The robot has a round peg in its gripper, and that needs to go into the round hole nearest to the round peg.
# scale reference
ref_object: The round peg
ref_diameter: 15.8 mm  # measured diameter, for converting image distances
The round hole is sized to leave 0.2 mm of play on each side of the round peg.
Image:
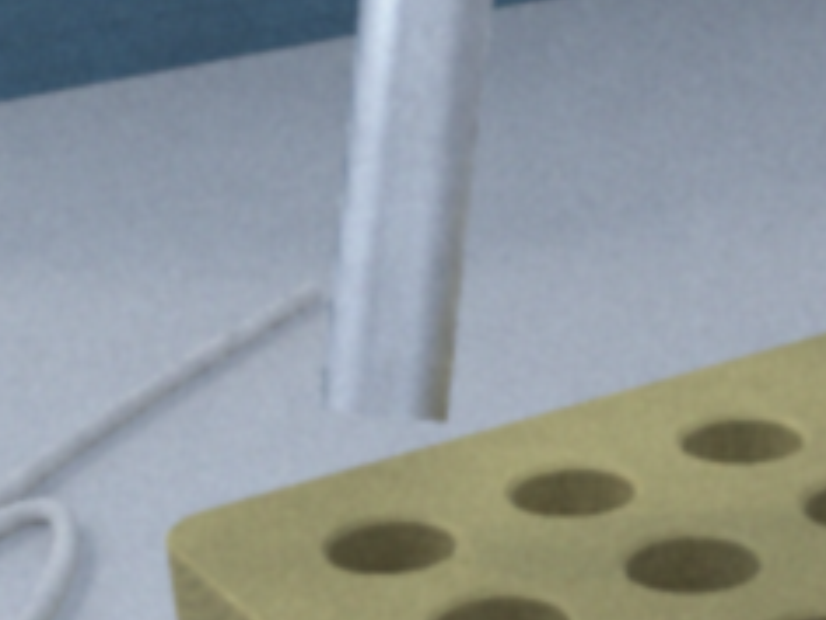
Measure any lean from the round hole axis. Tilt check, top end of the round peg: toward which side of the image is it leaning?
Right

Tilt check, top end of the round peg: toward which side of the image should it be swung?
Left

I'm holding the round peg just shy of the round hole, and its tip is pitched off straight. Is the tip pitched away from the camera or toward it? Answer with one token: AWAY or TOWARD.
TOWARD

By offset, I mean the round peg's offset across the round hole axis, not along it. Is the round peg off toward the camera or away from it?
away

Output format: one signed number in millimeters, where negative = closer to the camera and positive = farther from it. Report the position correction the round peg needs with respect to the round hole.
-2.4

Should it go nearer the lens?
Yes
